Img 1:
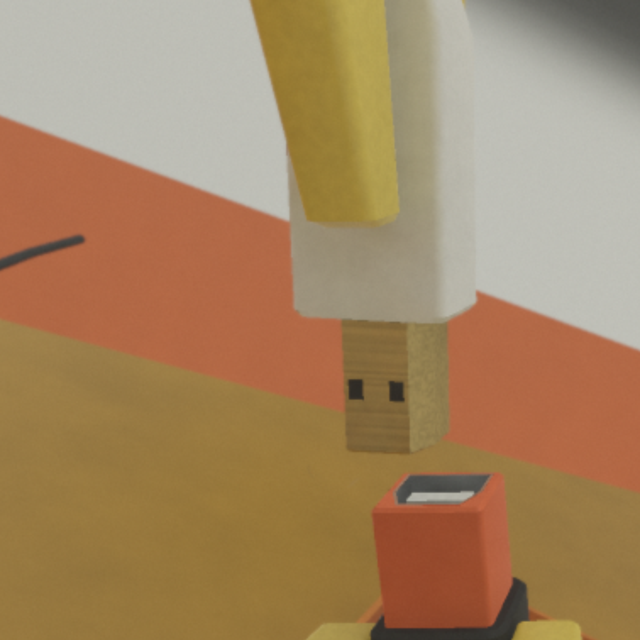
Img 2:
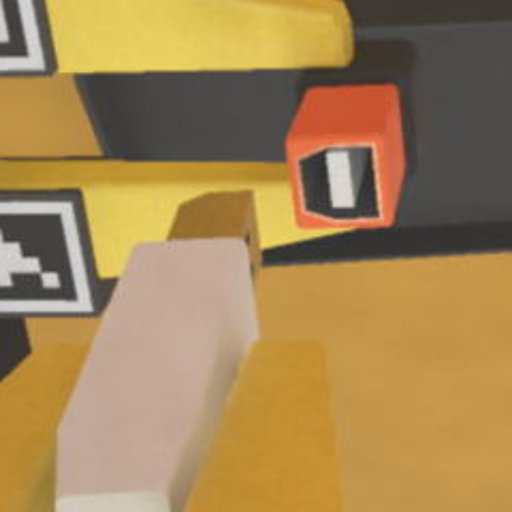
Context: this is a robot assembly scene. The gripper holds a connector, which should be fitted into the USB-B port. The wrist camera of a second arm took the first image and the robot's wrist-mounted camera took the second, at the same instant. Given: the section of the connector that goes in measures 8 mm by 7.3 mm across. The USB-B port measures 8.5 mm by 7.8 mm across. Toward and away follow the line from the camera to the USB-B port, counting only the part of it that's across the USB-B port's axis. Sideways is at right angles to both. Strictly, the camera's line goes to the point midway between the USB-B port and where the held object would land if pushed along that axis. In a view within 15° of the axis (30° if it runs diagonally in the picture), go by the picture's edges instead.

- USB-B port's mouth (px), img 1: (439, 489)
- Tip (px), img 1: (393, 442)
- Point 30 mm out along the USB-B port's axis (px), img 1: (410, 193)
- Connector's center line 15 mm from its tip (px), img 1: (388, 277)
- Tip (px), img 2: (220, 225)
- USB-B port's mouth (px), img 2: (339, 183)
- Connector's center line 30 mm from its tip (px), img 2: (156, 433)
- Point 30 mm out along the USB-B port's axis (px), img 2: (285, 350)
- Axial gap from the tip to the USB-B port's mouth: 8.8 mm
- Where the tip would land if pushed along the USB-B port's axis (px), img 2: (240, 184)
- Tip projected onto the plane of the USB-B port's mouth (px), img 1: (403, 531)

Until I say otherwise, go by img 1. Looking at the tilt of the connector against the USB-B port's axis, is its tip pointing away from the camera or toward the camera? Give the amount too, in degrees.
Toward, 2°

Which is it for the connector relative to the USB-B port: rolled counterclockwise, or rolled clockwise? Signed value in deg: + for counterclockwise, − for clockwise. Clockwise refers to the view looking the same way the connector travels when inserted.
-2

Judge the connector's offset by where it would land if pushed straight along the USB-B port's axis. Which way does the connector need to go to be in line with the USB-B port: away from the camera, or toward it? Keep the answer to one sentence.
It needs to go away from the camera.

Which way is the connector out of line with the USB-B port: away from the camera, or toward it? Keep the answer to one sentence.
It is out of line toward the camera.

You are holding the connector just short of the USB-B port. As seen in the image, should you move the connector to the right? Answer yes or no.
Yes

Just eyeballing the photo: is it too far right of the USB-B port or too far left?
It's too far left.

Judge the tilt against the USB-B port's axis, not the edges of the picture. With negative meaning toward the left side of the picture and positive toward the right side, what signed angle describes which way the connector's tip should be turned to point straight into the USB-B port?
+4°

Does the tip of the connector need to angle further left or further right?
Further right

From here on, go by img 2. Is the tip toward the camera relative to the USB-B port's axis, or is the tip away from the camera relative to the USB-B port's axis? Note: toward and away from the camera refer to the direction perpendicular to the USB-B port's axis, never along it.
Away

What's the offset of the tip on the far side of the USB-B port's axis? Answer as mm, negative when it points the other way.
4.1
